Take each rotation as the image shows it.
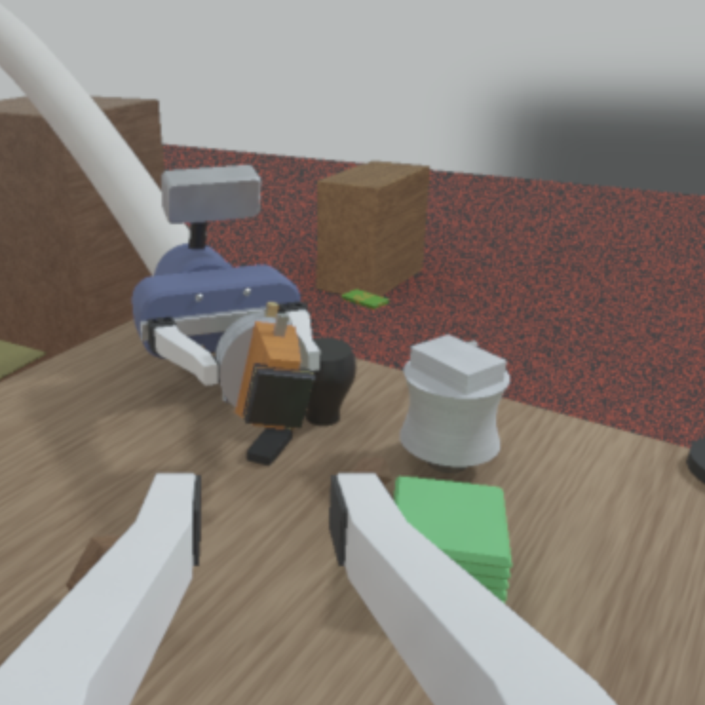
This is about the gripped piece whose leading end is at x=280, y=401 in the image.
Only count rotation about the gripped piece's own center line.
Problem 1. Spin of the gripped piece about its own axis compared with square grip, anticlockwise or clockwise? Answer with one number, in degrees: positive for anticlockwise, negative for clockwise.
-12
